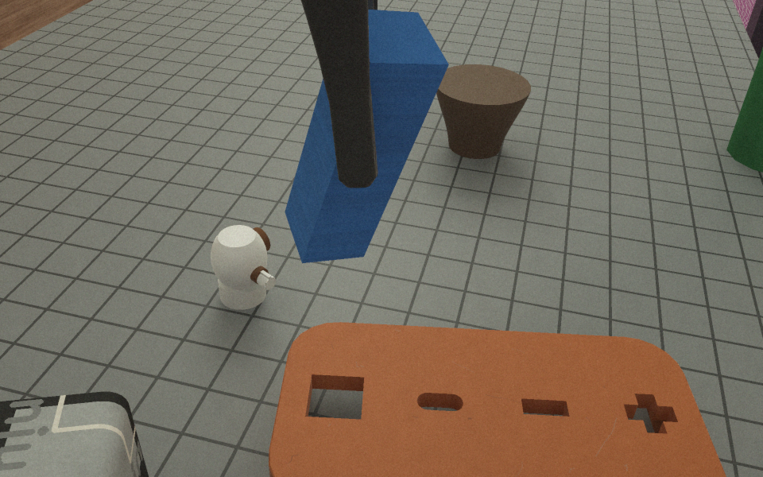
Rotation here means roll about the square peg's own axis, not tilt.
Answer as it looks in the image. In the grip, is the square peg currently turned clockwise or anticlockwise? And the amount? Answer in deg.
Anticlockwise, 26°
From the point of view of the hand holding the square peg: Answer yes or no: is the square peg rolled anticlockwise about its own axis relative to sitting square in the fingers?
Yes
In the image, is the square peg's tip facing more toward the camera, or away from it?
Away
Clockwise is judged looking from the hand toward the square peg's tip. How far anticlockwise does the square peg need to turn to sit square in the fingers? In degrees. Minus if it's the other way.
-26
